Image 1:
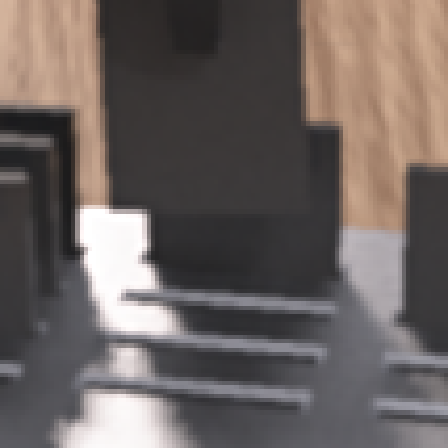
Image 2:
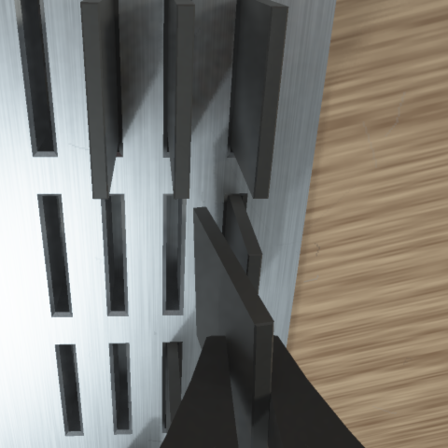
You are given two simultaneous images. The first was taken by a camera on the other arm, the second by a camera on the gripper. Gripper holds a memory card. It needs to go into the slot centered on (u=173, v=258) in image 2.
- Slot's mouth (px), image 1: (227, 303)
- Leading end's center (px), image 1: (209, 212)
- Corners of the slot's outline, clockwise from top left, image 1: (128, 290), (332, 307), (329, 317), (123, 300)
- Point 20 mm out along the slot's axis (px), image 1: (225, 147)
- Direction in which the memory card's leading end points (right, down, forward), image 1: [0.06, 0.97, 0.25]
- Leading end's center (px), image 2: (200, 273)
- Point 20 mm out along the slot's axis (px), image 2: (179, 326)
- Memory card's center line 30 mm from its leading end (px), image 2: (255, 401)
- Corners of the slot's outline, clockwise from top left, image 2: (166, 197), (182, 197), (179, 312), (165, 312)
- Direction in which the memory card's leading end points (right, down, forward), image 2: [-0.18, -0.40, 0.90]
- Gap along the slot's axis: 9.9 mm
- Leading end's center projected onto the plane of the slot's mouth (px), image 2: (196, 244)
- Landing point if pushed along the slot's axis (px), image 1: (209, 286)
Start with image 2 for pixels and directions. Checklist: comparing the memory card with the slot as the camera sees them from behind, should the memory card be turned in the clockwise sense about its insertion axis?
Yes
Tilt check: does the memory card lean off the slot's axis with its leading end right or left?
Left
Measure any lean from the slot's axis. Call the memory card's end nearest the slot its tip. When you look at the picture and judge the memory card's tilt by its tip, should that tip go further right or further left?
The tip should go further right.
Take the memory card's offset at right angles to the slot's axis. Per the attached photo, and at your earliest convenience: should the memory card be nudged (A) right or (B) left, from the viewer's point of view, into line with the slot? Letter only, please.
B
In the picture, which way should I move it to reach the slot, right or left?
left
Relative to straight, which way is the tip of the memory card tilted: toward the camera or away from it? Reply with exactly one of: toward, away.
away
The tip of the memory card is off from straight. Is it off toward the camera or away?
away
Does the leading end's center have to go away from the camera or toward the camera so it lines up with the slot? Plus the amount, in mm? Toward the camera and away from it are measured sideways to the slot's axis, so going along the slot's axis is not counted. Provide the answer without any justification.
Away, 2.3 mm
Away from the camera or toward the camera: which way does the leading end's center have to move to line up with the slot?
Away
